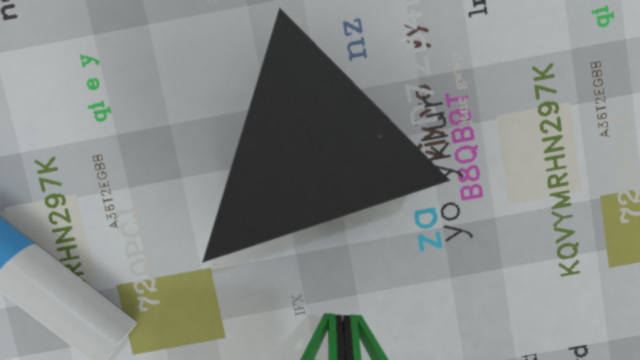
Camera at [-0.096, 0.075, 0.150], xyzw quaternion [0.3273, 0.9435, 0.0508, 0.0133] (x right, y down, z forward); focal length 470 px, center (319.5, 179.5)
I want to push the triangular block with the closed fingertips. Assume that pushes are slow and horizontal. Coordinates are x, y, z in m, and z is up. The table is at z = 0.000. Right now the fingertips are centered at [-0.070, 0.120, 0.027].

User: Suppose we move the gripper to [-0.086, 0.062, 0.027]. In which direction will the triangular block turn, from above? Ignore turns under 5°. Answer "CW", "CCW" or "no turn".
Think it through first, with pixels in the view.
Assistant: The push goes from [342, 320] to [252, 114].
In the view, it goes mostly up.
The center of mass is at [311, 149].
The push's line passes left of the center of mass.
Pushing up, left of the center of mass, turns it clockwise.
Answer: CW
